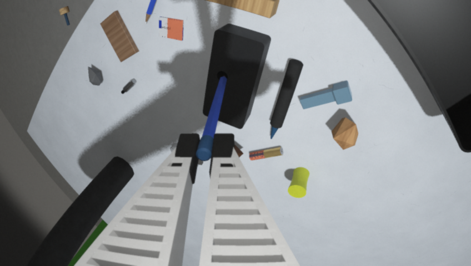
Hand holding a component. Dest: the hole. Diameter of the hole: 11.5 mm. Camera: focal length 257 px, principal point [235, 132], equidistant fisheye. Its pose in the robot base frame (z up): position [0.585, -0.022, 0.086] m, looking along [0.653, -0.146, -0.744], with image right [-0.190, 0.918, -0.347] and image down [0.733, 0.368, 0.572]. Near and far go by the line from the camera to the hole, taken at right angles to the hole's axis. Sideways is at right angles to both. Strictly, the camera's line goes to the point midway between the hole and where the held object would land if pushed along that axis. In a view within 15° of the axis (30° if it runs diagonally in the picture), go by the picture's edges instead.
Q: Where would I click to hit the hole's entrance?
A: [222, 76]
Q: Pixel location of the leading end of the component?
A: [224, 75]
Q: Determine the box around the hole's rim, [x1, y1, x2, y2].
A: [216, 71, 227, 81]
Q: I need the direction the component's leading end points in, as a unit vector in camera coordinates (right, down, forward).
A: [0.02, -0.45, 0.89]
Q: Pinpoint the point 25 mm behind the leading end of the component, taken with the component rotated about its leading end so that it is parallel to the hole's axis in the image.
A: [213, 86]
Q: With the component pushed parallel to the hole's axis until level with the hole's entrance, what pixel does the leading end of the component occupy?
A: [224, 75]
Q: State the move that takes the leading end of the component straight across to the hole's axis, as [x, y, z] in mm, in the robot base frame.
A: [1.9, -2.4, 0.0]
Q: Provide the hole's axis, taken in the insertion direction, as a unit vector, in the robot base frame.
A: [0.00, 0.00, -1.00]
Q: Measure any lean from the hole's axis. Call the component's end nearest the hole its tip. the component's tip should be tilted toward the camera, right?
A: yes
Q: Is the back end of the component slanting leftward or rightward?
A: It slants rightward.
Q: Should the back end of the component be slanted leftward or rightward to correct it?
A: It should be slanted leftward.
